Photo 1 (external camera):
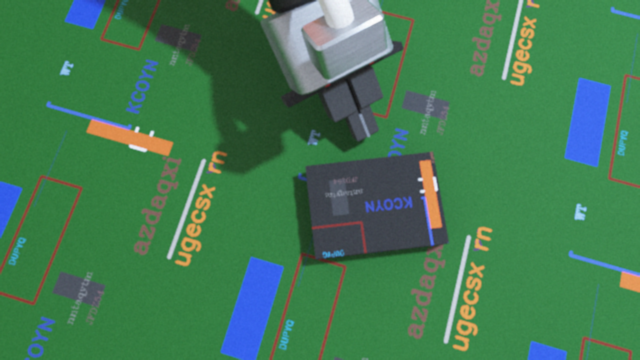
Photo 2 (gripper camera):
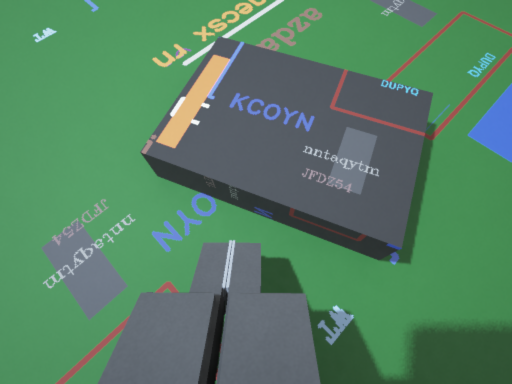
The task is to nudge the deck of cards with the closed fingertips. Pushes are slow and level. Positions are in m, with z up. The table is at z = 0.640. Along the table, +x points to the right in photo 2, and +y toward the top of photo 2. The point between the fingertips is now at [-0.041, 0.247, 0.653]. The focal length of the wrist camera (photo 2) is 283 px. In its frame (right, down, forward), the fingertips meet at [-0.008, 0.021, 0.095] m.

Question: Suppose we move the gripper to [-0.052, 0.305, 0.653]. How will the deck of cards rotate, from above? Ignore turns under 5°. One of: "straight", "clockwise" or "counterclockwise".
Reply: clockwise

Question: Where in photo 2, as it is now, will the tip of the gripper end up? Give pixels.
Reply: [212, 115]

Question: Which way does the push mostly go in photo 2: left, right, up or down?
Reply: up
